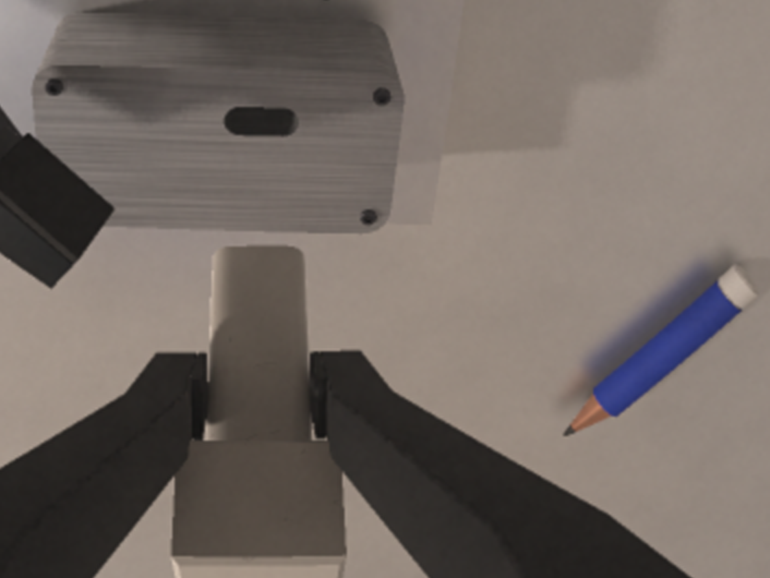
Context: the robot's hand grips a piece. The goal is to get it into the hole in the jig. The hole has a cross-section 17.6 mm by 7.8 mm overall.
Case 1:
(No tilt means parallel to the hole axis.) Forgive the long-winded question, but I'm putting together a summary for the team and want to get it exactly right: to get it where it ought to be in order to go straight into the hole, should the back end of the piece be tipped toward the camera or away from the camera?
Toward
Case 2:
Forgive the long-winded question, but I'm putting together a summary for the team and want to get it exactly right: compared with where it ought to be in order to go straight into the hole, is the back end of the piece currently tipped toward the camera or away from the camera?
Away
